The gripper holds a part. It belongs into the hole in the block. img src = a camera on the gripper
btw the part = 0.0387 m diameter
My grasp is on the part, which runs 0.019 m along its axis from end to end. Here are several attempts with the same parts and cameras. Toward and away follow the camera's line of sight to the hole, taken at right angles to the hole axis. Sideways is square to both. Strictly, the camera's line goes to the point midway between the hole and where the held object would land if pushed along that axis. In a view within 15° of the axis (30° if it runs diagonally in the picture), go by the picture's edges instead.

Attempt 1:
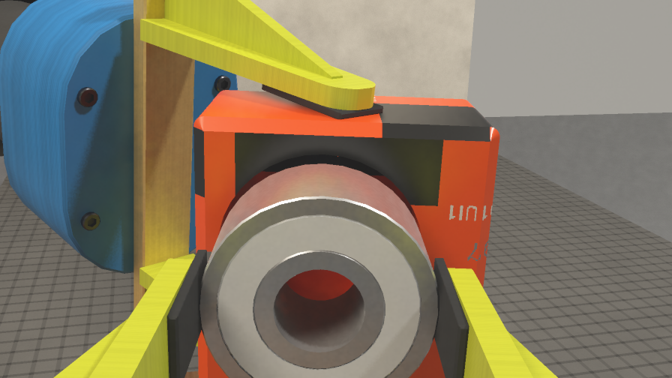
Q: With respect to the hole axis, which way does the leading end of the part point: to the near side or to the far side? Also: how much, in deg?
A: 0°

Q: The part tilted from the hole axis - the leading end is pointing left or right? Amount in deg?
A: 0°
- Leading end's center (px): (320, 264)
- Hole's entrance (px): (320, 254)
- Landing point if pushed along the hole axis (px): (320, 253)

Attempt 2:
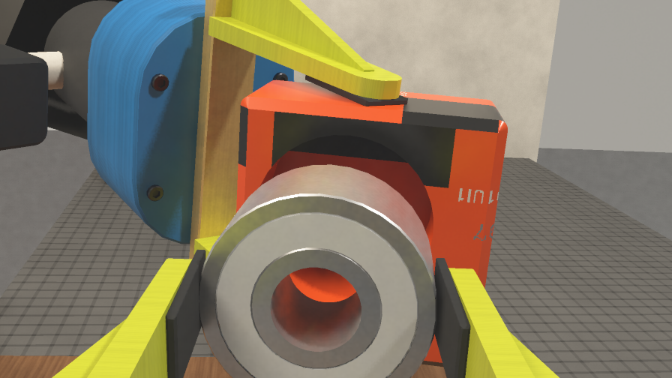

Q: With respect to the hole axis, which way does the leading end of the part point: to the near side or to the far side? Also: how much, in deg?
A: 1° to the far side

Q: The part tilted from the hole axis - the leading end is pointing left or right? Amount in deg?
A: 2° left
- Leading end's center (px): (327, 266)
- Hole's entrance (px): (342, 224)
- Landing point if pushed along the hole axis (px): (341, 223)

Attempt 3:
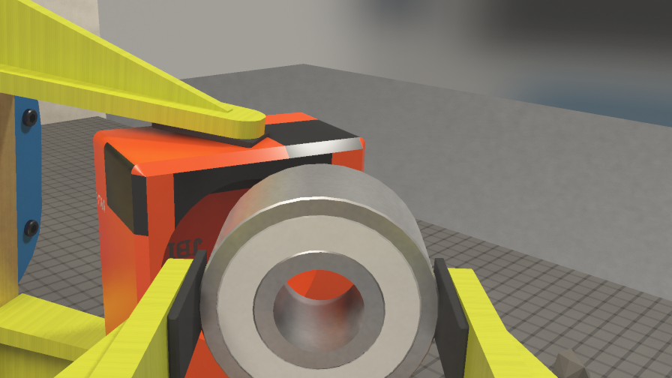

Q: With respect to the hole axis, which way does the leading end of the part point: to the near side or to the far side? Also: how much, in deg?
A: 25° to the far side

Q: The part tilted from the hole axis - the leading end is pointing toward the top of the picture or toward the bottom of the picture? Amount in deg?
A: 21° up
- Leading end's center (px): (320, 264)
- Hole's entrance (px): (245, 263)
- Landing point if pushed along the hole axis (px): (247, 210)

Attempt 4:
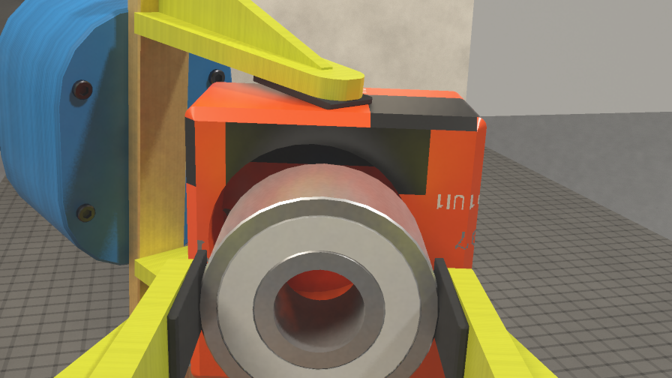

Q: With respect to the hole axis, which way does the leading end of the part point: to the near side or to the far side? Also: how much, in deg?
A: 0°

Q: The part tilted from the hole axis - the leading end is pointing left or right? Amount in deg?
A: 0°
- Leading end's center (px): (320, 264)
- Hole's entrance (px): (309, 242)
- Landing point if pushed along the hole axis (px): (321, 248)

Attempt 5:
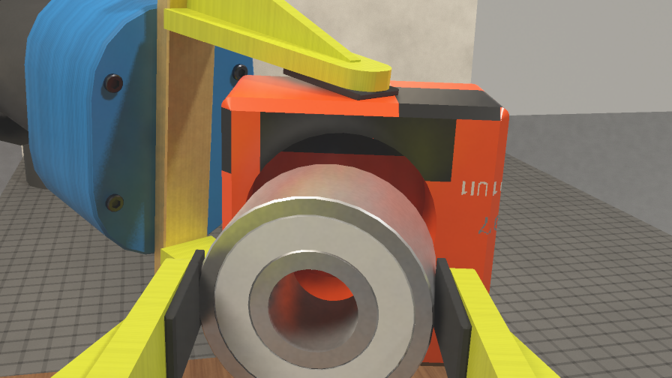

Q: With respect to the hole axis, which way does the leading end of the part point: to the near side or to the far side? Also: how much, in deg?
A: 0°

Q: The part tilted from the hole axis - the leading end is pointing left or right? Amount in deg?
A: 9° right
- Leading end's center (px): (330, 264)
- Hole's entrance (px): (339, 227)
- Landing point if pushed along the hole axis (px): (330, 235)

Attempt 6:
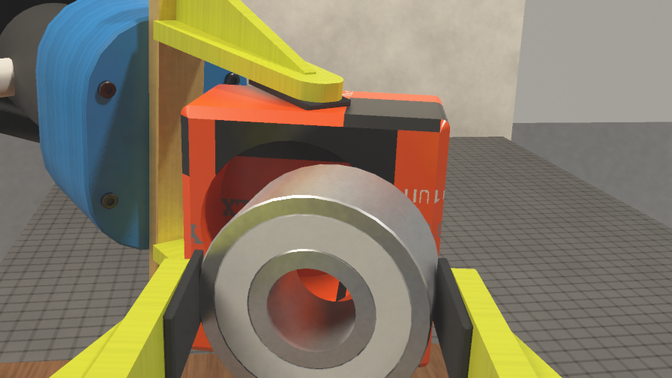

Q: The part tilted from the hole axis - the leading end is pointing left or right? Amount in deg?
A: 6° right
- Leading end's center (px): (333, 265)
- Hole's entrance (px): (290, 229)
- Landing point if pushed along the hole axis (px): (342, 223)
